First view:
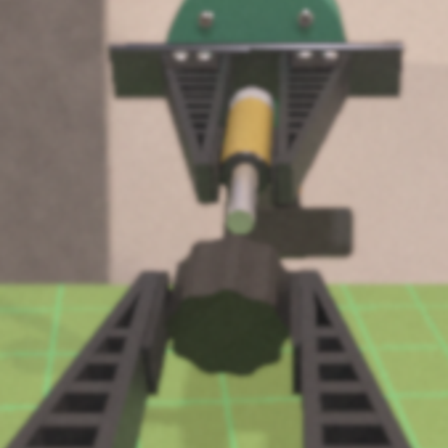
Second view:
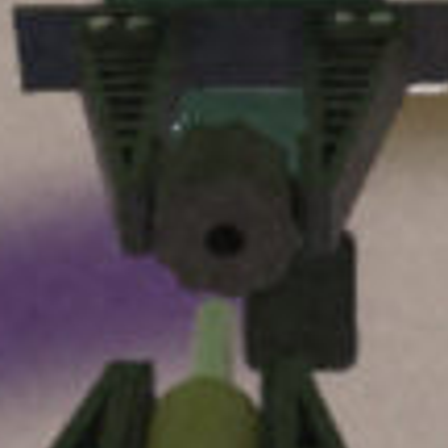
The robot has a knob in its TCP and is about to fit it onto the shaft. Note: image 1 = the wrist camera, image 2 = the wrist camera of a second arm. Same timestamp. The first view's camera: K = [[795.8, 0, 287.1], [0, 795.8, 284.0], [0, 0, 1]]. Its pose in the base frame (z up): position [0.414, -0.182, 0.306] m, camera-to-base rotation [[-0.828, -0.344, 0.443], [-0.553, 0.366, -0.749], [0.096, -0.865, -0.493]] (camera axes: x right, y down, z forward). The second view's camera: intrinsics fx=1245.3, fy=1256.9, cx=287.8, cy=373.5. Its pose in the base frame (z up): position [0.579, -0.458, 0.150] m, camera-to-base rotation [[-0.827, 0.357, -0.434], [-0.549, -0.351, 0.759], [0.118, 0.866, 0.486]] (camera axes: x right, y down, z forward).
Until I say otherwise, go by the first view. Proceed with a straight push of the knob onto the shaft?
No. Swing the knob's rear end 10° to the near side, pivoting on its leading end. Then guide it straight on.
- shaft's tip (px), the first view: (240, 221)
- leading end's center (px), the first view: (233, 278)
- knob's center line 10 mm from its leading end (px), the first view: (229, 312)
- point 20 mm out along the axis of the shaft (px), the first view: (235, 266)
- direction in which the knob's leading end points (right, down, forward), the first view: [0.03, -0.67, 0.74]
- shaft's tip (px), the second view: (217, 318)
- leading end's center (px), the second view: (225, 240)
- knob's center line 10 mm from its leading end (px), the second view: (225, 204)
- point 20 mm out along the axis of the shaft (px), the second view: (223, 253)
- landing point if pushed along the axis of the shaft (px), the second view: (217, 318)
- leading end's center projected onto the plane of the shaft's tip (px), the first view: (240, 221)

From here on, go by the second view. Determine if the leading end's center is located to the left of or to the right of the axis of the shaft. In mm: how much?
0 mm
